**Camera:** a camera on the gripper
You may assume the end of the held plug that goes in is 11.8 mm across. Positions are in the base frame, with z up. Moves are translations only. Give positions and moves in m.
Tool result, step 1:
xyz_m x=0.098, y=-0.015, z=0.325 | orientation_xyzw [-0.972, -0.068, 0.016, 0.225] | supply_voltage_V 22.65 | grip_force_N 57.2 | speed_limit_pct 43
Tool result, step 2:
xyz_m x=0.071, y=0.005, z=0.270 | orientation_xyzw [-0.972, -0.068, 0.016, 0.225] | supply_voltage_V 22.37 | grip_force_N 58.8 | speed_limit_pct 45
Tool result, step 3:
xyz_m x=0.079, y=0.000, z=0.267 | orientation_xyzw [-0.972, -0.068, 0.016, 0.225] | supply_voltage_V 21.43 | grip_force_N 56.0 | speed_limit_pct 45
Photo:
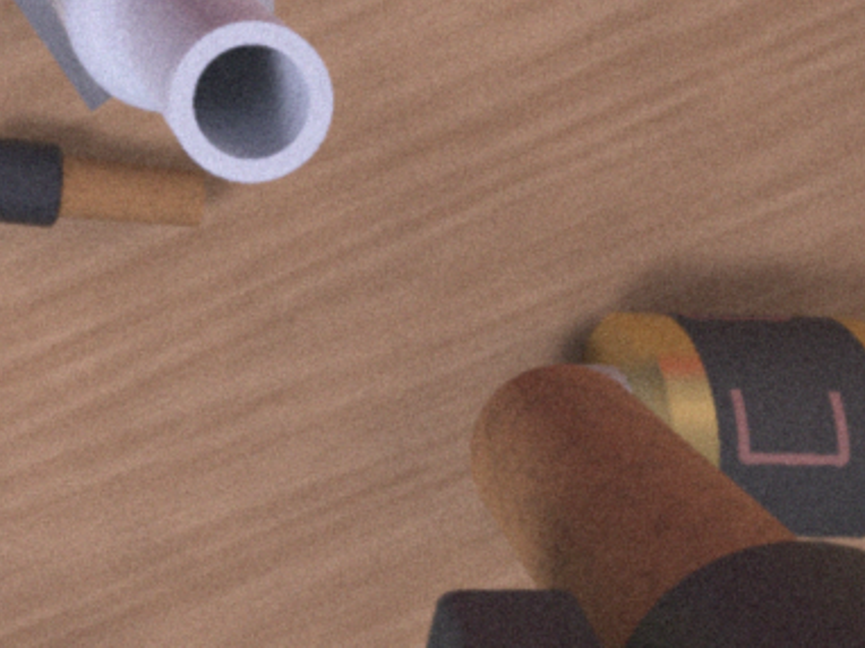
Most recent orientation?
[-0.972, -0.068, 0.016, 0.225]

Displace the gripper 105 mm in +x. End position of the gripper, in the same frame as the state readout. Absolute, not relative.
x=0.184, y=0.000, z=0.267

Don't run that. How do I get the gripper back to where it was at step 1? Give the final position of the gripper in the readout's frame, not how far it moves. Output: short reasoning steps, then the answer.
Now at x=0.079, y=0.000, z=0.267
Move by x=0.019, y=-0.015, z=0.058
x: 0.079 + 0.019 = 0.098
y: 0.000 - 0.015 = -0.015
z: 0.267 + 0.058 = 0.325
=> x=0.098, y=-0.015, z=0.325
